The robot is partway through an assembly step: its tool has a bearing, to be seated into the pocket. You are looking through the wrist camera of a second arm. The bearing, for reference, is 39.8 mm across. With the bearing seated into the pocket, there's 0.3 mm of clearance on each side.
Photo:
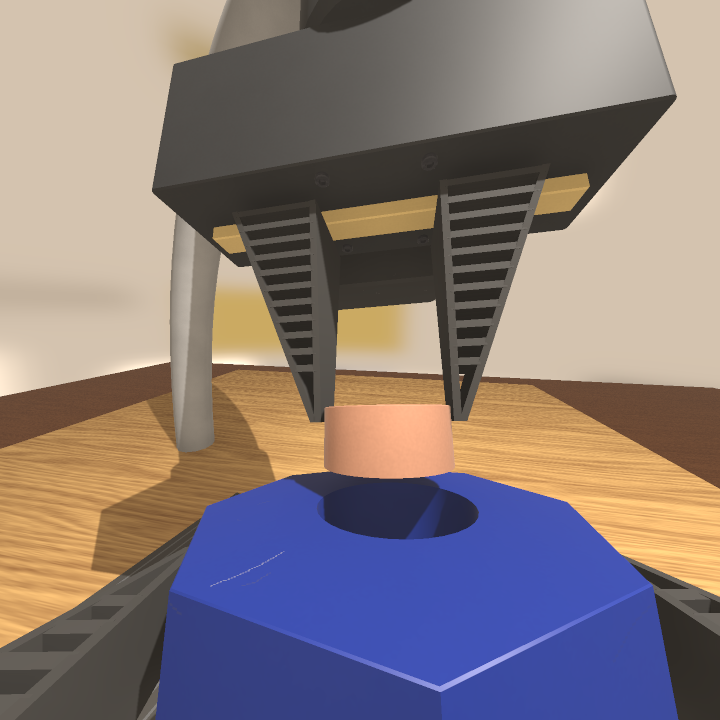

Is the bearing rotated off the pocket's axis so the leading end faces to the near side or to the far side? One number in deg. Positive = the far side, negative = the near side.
-1
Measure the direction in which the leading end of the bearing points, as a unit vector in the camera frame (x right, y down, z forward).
[0.01, 0.98, -0.20]
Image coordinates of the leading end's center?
x=387, y=463
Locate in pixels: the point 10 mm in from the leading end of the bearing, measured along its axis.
x=386, y=430
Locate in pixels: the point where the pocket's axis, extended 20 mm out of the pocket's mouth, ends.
x=392, y=424
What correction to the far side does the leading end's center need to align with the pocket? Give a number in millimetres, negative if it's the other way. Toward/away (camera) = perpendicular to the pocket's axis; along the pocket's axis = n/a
-12.5
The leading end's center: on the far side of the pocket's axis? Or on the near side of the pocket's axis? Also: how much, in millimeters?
12.5 mm to the far side
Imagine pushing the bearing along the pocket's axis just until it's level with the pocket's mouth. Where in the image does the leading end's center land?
x=388, y=489
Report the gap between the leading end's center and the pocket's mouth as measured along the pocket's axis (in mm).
7.4
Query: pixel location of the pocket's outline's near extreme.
x=397, y=539
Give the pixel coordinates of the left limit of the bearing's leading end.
x=325, y=463
